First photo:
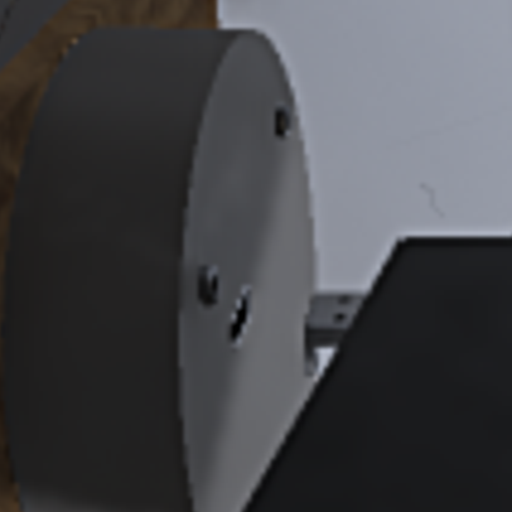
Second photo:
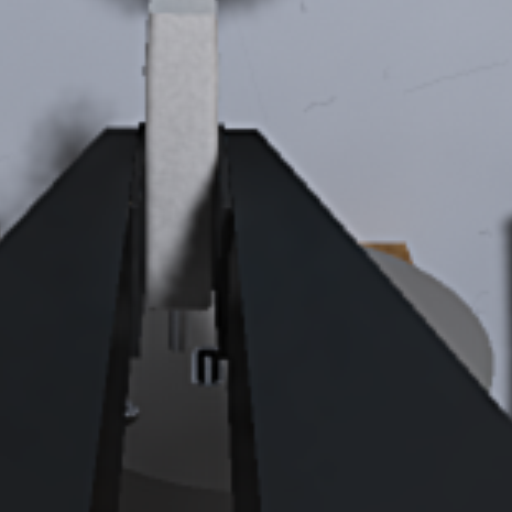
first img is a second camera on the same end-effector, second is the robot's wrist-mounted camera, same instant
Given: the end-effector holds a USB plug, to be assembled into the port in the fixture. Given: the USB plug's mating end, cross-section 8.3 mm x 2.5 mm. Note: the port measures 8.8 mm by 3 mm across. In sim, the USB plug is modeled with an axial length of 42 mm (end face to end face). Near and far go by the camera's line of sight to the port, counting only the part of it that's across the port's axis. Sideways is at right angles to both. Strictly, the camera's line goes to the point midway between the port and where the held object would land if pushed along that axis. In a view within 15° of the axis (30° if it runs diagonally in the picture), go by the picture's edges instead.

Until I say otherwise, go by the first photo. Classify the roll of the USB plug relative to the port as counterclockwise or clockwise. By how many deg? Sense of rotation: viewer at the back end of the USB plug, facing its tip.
1° counterclockwise
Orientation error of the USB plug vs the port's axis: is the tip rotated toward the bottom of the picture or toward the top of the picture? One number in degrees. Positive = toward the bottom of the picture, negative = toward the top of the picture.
0
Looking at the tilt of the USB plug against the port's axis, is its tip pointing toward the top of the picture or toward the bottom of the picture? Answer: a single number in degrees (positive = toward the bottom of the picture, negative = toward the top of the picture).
0
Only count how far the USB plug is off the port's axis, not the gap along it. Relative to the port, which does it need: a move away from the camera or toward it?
away
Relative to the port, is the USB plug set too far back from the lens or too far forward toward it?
Too far forward toward the lens, 7.1 mm.
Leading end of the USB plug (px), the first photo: (310, 318)
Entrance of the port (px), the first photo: (240, 317)
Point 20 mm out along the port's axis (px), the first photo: (434, 321)
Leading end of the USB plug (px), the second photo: (179, 335)
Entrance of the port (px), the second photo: (207, 365)
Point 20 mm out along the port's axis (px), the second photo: (212, 232)
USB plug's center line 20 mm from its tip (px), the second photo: (180, 188)
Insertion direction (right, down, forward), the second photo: [-0.01, 0.93, 0.38]
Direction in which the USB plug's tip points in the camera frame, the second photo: [0.00, 0.93, 0.38]
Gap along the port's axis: 8.6 mm
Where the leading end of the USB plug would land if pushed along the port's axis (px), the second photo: (178, 391)
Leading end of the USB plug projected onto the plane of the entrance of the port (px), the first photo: (224, 315)
